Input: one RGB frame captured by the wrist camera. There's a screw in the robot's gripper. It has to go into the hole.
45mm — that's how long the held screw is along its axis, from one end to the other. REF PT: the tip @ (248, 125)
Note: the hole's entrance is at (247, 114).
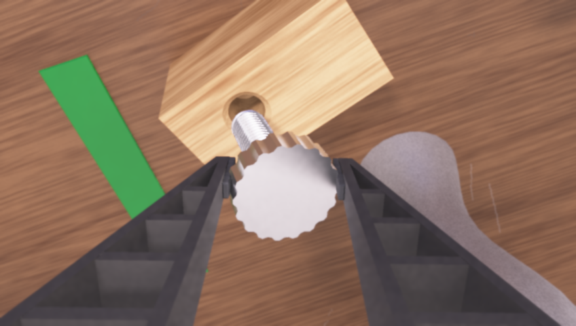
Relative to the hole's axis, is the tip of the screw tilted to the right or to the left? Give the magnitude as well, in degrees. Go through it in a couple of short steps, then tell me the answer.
Tip at (248, 125)
30 mm back along its center line: (272, 167)
If it were straight, that would be at (253, 176)
The difference has a component of 19.5 px to the right
At about 3.51 px/mm, that's 19.5 / 3.51 = 5.6 mm
Its back end leans asin(5.6 / 30) = 11° that way, so its tip points to the left
So: 11° left

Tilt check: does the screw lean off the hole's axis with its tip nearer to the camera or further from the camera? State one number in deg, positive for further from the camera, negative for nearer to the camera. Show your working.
Tip at (248, 125)
30 mm back along its center line: (272, 167)
If it were straight, that would be at (253, 176)
The difference has a component of 6.2 px nearer to the camera
At about 2.89 px/mm, that's 6.2 / 2.89 = 2.1 mm
Its back end leans asin(2.1 / 30) = 4° that way, so its tip points further from the camera
So: 4
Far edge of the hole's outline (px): (248, 130)
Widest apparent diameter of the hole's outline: 38 px
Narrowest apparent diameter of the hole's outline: 33 px
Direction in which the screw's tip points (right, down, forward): [-0.29, -0.46, 0.84]
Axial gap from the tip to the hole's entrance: 8.2 mm
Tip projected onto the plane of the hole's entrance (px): (247, 114)
